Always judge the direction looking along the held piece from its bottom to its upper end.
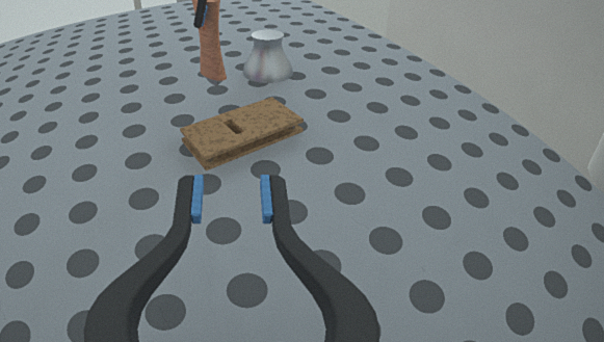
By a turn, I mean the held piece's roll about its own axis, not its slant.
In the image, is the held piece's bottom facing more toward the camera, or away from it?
away

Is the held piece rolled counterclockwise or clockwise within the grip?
counterclockwise

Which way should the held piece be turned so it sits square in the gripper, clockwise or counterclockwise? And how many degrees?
clockwise, 28.7 deg
